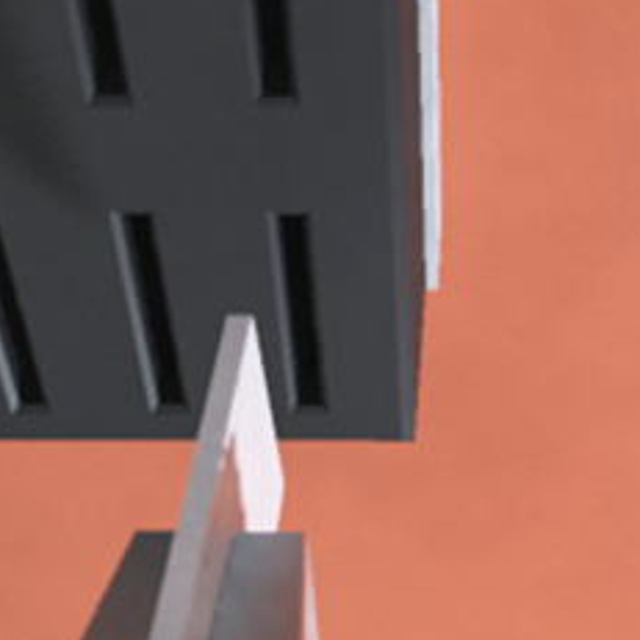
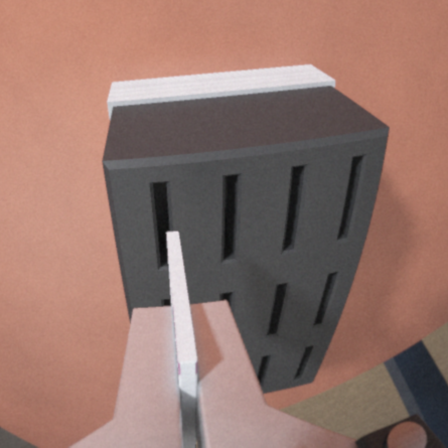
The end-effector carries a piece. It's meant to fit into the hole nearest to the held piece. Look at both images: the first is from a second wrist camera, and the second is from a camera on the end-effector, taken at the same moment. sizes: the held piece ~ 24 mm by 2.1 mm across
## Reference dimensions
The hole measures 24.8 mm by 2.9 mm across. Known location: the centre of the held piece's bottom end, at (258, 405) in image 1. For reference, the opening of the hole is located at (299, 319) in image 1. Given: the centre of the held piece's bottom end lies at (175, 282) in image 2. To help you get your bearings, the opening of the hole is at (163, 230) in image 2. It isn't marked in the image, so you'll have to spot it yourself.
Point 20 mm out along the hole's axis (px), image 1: (268, 451)
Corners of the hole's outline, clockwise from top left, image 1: (273, 217), (303, 217), (321, 409), (295, 409)
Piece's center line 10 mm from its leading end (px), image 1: (240, 496)
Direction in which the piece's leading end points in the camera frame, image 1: [0.00, -0.68, 0.74]
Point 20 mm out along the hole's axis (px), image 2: (168, 295)
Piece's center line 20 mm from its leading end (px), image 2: (183, 355)
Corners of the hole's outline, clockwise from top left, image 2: (152, 185), (166, 184), (172, 267), (160, 268)
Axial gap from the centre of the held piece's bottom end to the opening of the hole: 15.5 mm
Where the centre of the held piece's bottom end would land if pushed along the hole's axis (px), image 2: (170, 234)
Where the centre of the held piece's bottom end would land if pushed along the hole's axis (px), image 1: (283, 307)
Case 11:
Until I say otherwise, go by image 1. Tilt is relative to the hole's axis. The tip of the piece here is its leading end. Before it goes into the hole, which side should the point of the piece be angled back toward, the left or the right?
It should be angled back toward the right.
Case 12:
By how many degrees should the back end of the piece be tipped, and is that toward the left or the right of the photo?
3°, toward the left.
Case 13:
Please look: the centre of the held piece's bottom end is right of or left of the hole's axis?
Left
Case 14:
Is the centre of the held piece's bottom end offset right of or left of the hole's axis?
Left
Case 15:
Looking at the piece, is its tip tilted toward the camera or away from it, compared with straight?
toward
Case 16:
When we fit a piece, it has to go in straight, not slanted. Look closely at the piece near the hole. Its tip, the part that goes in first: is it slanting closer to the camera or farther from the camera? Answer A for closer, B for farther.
A
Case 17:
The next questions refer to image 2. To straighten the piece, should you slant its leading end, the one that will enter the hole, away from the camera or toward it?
toward
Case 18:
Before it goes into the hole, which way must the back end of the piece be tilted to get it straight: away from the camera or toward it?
The back end must be tilted 10° away from the camera.
